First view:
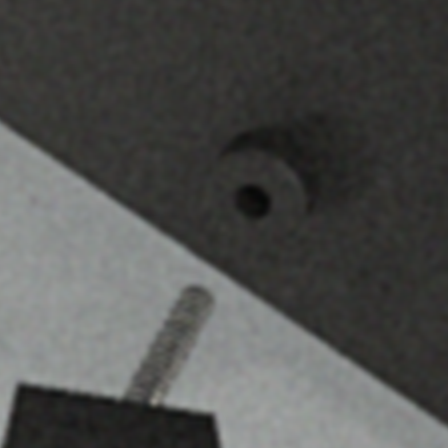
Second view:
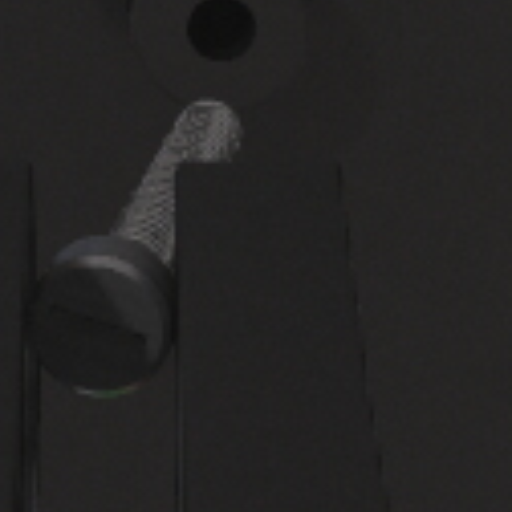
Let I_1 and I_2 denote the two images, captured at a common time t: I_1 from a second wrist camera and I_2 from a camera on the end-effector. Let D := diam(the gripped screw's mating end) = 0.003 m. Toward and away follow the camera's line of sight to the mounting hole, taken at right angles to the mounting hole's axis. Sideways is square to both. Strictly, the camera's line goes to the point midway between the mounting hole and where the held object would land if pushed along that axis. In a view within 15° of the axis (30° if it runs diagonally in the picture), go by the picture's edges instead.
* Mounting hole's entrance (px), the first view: (252, 201)
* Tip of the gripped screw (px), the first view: (199, 297)
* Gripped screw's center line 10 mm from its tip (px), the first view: (150, 384)
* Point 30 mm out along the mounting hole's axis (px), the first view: (127, 394)
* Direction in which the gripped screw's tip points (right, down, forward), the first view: [0.39, -0.59, 0.71]
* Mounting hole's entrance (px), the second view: (221, 28)
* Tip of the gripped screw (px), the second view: (210, 129)
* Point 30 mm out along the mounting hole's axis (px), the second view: (238, 241)
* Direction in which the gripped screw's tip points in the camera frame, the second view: [0.19, -0.19, 0.96]
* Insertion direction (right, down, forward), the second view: [-0.01, -0.20, 0.98]
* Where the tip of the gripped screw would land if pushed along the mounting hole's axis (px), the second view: (204, 35)
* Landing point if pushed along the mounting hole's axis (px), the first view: (254, 211)
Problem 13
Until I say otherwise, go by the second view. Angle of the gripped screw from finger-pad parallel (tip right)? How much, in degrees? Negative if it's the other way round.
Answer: +11
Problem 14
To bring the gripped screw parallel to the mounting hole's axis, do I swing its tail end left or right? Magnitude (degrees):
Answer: Right, 11°
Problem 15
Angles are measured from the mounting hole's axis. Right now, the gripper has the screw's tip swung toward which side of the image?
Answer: Right
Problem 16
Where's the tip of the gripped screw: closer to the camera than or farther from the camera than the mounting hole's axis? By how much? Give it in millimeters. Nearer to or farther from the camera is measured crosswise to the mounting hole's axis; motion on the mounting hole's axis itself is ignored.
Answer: Farther, 0.3 mm
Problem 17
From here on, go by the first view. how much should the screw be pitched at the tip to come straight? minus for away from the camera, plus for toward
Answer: -11°
